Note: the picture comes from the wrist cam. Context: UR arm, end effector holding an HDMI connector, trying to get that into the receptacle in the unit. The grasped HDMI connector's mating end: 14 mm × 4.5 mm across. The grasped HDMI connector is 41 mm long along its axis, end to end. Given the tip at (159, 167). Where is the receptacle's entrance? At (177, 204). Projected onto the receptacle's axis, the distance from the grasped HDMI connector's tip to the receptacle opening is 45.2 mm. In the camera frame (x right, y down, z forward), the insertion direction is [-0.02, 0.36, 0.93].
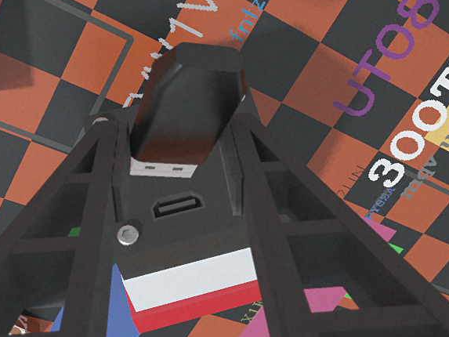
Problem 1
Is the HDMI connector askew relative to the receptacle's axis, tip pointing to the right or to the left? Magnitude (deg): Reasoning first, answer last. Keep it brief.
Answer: Tip at (159, 167)
30 mm back along its center line: (192, 95)
If it were straight, that would be at (150, 98)
The difference has a component of 42.2 px to the right
At about 5.51 px/mm, that's 42.2 / 5.51 = 7.7 mm
Its tail end leans asin(7.7 / 30) = 15° that way, so its tip points to the left
Final answer: 15° left

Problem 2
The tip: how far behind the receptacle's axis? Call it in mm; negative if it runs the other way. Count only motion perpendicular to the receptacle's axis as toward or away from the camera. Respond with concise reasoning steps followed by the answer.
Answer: Tip at (159, 167), receptacle at (177, 204)
Gap along the axis ≈ 45.2 mm
Pushed straight in, it lands at (167, 231)
Its miss has a component of 25.8 px toward the viewer
Scale that way ≈ 3.16 px/mm
Offset = 25.8 / 3.16 = 8.2 mm
Final answer: -8.2

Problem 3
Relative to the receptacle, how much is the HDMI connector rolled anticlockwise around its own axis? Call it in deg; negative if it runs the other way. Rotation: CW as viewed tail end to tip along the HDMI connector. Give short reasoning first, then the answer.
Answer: Across its tip, its midline runs from (128, 166) to (189, 169)
Matched to the receptacle, that would run from (129, 171) to (188, 164)
So it's rolled about 11° clockwise
Final answer: -11

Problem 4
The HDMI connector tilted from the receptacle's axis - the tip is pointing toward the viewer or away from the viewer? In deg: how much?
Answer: 1° toward
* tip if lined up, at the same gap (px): (172, 134)
